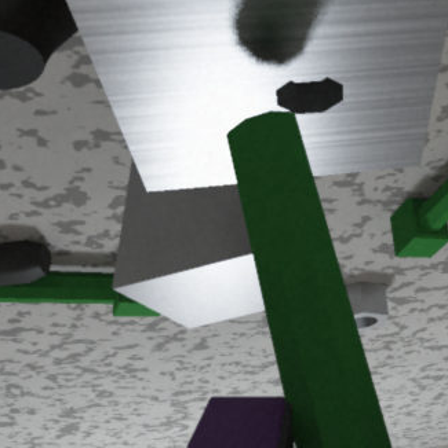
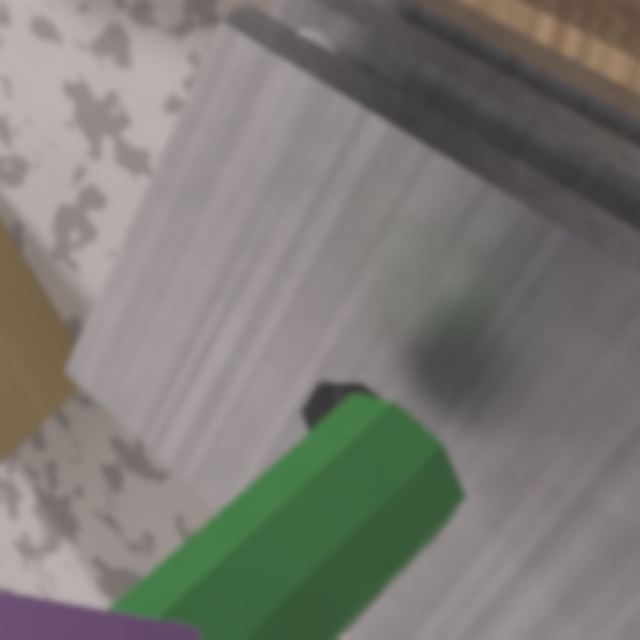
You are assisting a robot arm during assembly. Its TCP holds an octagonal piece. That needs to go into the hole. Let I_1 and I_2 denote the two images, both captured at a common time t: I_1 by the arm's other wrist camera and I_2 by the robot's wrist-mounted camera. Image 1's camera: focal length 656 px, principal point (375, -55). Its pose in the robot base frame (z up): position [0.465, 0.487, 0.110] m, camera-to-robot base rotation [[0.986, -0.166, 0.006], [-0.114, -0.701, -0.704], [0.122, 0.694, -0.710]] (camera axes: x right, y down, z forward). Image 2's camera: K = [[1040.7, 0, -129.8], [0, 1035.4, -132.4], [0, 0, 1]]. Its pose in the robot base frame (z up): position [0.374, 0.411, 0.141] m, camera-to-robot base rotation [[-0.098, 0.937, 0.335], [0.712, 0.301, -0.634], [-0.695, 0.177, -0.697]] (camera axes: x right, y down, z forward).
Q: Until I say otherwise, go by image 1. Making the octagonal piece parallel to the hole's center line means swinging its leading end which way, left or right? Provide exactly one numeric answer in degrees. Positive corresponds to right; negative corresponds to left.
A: +13
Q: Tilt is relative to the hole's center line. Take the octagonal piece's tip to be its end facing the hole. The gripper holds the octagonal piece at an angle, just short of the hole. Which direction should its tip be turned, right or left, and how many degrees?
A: Right, 13 degrees
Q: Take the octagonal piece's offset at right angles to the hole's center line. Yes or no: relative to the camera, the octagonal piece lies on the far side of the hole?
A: No
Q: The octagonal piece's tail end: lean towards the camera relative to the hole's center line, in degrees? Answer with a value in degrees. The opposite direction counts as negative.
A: -9
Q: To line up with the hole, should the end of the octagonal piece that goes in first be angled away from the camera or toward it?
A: away
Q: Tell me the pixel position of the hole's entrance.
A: (309, 95)
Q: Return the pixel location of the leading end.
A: (261, 125)
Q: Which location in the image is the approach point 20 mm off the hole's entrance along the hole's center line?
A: (317, 220)
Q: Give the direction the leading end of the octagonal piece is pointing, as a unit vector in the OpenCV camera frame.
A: [-0.33, -0.77, 0.54]
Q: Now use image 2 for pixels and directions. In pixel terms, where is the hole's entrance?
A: (362, 438)
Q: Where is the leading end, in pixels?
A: (404, 452)
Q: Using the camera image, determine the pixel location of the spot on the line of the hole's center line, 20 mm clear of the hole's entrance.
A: (269, 578)
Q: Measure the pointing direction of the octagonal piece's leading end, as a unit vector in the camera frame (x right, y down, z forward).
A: [0.83, -0.29, 0.48]
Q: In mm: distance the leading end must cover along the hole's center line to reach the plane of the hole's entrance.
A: 6.5 mm
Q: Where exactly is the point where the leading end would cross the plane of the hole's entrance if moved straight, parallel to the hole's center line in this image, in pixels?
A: (429, 410)
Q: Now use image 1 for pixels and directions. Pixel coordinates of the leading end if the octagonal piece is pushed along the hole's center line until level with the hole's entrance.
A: (261, 88)
